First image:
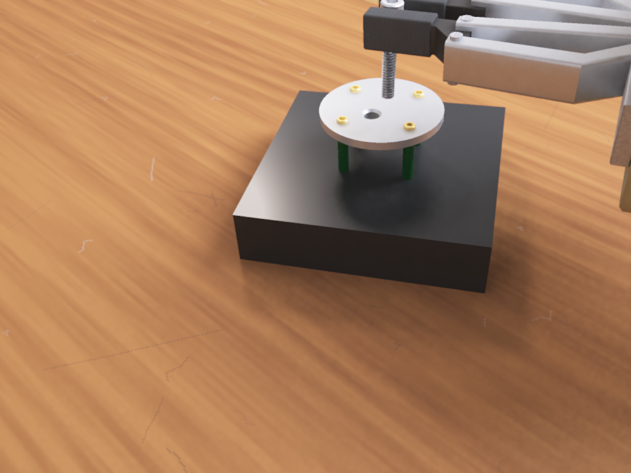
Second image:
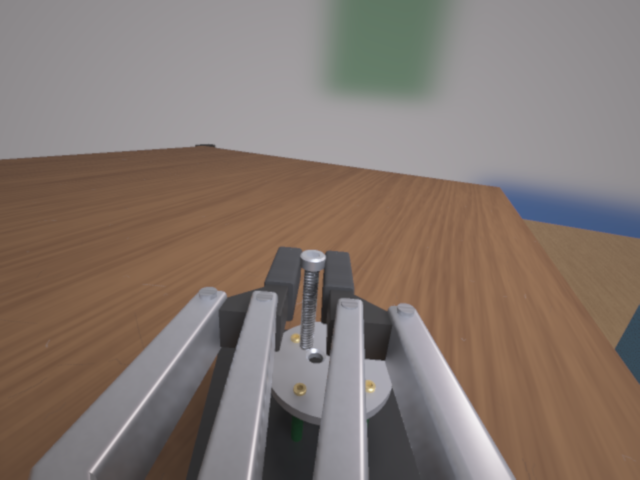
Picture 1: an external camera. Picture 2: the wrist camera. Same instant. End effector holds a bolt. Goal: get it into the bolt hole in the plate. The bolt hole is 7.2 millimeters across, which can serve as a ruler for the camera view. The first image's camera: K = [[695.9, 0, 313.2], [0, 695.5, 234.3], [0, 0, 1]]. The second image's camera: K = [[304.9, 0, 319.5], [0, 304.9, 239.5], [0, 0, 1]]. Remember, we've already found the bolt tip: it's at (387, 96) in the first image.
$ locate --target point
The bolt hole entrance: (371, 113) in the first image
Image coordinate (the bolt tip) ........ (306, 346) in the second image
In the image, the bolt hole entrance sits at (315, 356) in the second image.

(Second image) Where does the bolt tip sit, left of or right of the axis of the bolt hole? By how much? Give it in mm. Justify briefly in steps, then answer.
Lower end at (306, 346), bolt hole at (315, 356)
Gap along the axis ≈ 13.4 mm
Pushed straight in, it lands at (304, 370)
Its miss has a component of 10.3 px left
Scale that way ≈ 2.21 px/mm
Offset = 10.3 / 2.21 = 4.7 mm
Answer: left, 4.7 mm

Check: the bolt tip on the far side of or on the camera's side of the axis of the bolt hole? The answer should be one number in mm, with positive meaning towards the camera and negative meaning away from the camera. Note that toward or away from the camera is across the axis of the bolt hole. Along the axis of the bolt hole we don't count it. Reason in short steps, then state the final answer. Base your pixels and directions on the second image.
The second image: lower end at (306, 346), bolt hole at (315, 356)
The first image: lower end at (387, 96), bolt hole at (371, 113)
Let g be the gap along the axis, d the offset away from the second image's camera, and s the offset to the right in the second image
s ≈ -4.7 mm
In the second image it looks 3.5 mm out along the axis: 0.73 g + 0.68 d + 0.01 s = 3.5
In the first image it looks 7.0 mm across the axis (right is positive): -0.94 d + 0.34 s = 7.0
Solving: g = 13.4 mm, d = -9.1 mm
Answer: 9.1

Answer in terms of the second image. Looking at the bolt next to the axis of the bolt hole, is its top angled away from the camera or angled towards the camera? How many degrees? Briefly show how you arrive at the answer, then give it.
If it were straight, the bolt would be seen about 49° from end-on
It's seen about 47° from end-on
Its top leans 49 - 47 = 2° towards the camera, so its lower end points away from the camera
Answer: towards, 2°
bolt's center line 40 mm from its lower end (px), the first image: (391, 8)
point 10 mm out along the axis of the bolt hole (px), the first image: (371, 94)
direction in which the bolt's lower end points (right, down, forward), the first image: [0.03, 0.75, 0.66]
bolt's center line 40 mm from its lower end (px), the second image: (312, 261)
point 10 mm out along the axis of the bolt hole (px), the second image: (317, 338)
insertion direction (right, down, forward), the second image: [-0.08, 0.92, 0.37]
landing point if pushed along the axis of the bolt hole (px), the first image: (387, 122)
